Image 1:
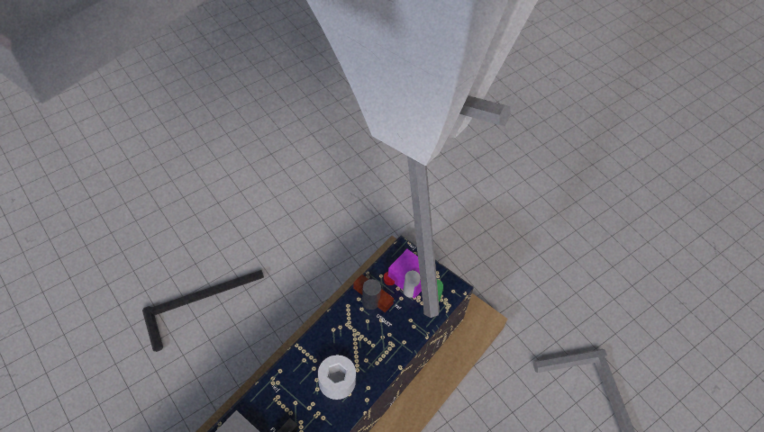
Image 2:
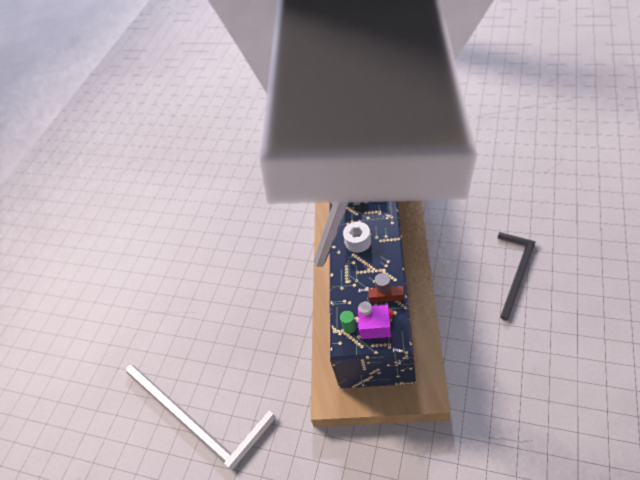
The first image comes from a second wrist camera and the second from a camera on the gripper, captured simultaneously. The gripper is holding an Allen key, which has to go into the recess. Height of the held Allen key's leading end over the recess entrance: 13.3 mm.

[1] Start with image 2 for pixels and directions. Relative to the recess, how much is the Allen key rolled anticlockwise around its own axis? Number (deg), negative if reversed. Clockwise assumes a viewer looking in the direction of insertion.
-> 0

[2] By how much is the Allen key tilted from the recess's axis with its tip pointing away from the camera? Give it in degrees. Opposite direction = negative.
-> 12

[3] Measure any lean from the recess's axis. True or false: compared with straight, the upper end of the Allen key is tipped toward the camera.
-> True

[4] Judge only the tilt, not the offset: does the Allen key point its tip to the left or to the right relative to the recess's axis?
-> Left

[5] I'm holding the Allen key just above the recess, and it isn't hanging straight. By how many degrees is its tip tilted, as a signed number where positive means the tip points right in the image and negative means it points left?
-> -17°

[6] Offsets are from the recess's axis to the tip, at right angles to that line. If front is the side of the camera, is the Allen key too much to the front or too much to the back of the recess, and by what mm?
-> Too much to the front, 19.2 mm.

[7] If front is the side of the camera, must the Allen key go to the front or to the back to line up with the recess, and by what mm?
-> To the back, 19.2 mm.
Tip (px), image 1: (431, 312)
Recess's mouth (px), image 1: (336, 373)
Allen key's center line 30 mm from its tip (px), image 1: (421, 207)
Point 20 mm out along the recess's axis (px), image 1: (336, 338)
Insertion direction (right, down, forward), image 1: [-0.05, 0.56, 0.83]
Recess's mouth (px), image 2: (356, 232)
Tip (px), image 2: (319, 262)
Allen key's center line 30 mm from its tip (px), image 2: (338, 208)
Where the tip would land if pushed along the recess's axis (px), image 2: (326, 286)
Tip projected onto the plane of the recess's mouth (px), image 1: (425, 336)

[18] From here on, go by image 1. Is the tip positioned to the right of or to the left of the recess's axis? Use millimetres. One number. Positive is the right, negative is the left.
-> 20.2

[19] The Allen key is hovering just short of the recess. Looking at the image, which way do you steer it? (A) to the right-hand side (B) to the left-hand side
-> B

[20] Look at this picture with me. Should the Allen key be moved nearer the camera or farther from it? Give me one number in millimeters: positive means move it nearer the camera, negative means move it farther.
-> +12.1 mm

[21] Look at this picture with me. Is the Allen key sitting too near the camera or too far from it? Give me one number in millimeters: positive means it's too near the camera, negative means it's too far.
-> -12.1 mm

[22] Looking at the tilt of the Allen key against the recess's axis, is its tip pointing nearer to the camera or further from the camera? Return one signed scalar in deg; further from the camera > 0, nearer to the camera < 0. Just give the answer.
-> -18

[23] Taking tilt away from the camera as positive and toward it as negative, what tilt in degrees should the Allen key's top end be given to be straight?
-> -18°
